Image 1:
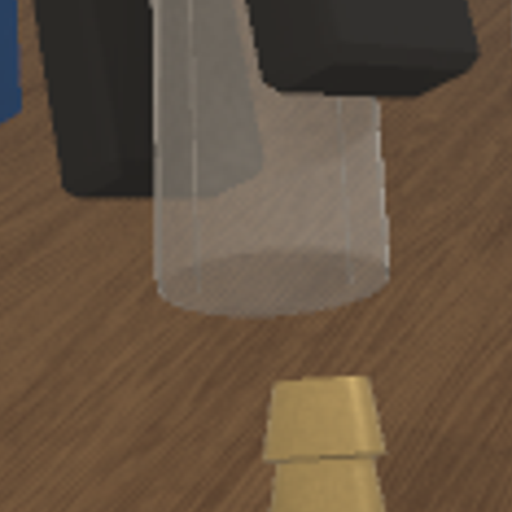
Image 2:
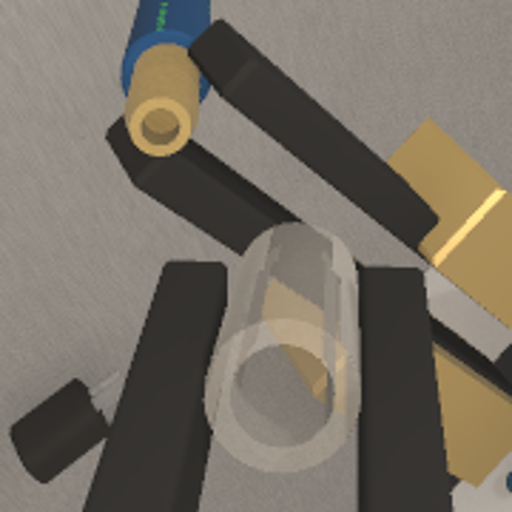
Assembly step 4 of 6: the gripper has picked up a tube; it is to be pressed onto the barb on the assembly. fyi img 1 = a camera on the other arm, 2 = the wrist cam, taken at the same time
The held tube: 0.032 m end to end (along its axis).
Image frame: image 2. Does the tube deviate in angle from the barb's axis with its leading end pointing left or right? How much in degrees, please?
right, 7.2°

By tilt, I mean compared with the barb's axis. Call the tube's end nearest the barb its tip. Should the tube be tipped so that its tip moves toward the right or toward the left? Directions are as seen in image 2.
Its tip should move toward the left.

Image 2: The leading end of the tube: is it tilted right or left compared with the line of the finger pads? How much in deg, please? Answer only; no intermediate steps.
0.0°

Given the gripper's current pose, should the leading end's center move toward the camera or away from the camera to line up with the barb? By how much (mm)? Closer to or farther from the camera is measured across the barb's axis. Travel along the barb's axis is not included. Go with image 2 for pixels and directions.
toward, 20.2 mm

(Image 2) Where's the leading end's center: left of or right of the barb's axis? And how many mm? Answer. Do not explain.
right, 15.7 mm

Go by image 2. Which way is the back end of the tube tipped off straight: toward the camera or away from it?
The back end is tipped toward the camera.

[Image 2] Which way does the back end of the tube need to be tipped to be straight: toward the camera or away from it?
The back end needs to be tipped away from the camera.
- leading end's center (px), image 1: [274, 285]
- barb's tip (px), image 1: [321, 381]
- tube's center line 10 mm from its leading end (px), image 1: [268, 142]
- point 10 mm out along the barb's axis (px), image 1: [315, 255]
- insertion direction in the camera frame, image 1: [0.07, 0.96, -0.26]
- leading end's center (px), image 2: [297, 281]
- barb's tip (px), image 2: [160, 127]
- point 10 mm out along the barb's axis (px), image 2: [157, 153]
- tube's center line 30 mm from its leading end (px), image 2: [283, 388]
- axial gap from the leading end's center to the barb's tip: 4.7 mm
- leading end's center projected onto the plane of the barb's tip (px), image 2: [294, 265]
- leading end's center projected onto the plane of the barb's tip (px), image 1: [277, 358]

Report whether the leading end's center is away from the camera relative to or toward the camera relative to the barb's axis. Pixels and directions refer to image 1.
toward

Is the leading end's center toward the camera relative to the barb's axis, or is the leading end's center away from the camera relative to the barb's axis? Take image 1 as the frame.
toward

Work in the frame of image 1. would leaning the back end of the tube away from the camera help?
no

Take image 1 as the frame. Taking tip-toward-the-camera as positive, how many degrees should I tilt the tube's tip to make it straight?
-9.7 degrees
